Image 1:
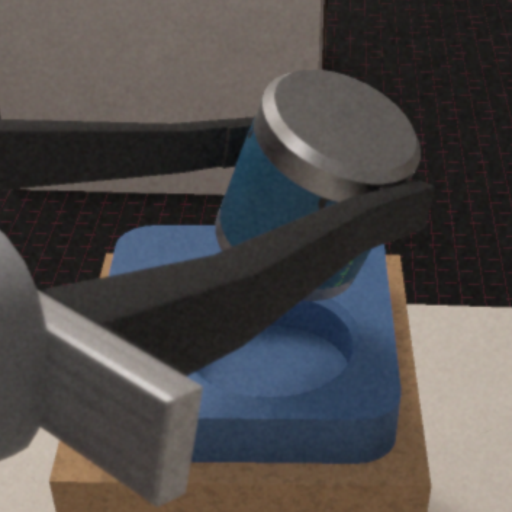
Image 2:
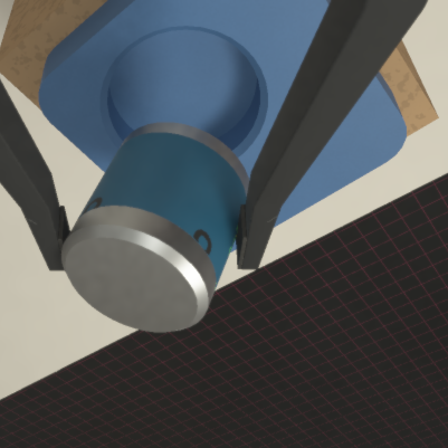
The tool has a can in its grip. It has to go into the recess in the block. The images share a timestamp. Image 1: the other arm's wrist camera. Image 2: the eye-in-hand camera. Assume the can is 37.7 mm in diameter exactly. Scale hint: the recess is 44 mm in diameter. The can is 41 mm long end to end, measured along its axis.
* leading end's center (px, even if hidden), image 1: [284, 250]
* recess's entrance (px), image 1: [269, 336]
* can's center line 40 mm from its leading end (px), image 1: [345, 120]
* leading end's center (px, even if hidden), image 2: [185, 175]
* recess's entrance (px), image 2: [183, 108]
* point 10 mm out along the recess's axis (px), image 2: [184, 127]
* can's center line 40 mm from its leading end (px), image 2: [131, 286]
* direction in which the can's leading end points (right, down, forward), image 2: [0.34, -0.77, 0.54]
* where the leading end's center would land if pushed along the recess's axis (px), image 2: [183, 125]
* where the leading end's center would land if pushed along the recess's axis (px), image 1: [284, 326]

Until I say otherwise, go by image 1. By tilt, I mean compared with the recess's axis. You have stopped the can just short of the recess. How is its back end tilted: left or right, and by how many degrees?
Right, 19°

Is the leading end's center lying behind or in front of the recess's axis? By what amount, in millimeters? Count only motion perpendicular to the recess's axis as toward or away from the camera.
behind, 4 mm

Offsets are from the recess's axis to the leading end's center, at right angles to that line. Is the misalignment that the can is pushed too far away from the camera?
Yes

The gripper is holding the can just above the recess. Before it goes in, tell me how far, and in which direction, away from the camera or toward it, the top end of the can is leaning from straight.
9 degrees, toward the camera

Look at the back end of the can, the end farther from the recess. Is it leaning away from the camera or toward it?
Toward it
